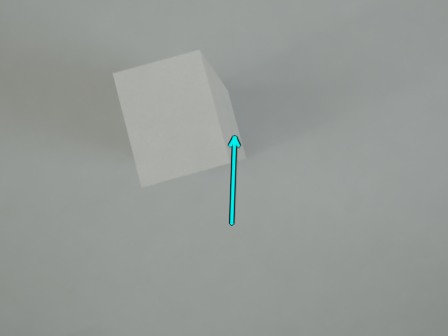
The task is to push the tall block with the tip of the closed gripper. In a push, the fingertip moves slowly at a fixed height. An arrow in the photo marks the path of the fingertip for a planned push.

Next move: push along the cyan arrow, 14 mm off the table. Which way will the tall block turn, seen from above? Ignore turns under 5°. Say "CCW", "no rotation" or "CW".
CCW
